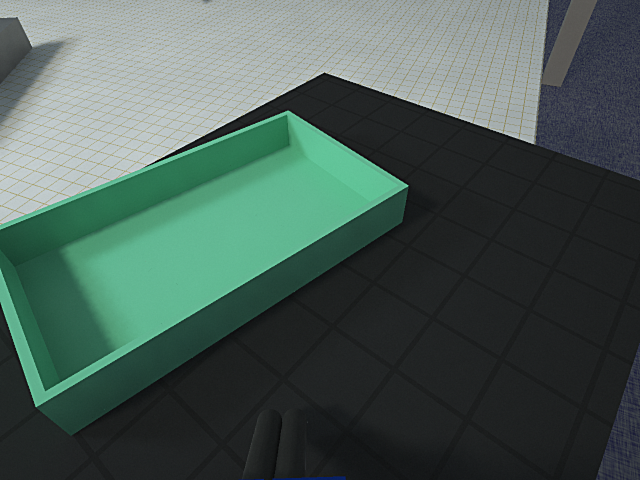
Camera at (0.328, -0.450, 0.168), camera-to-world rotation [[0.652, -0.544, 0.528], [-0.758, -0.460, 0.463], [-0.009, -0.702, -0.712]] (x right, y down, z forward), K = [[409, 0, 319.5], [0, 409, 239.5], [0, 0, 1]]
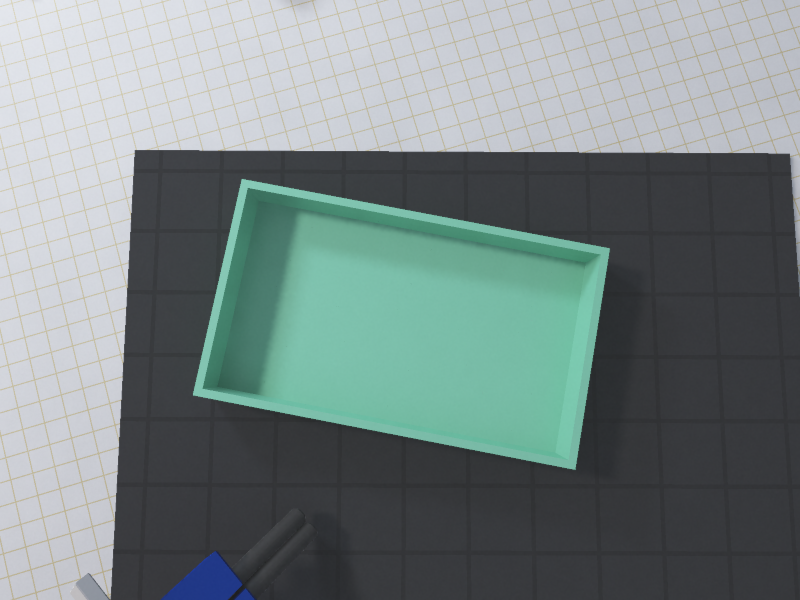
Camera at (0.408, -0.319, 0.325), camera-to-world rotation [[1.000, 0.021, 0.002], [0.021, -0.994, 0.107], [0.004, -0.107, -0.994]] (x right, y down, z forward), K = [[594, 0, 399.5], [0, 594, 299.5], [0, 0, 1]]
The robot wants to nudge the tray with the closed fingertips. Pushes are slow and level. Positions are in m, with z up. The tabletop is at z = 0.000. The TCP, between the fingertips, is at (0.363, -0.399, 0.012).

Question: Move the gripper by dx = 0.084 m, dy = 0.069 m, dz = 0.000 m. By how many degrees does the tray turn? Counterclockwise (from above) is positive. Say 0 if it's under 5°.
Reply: 19
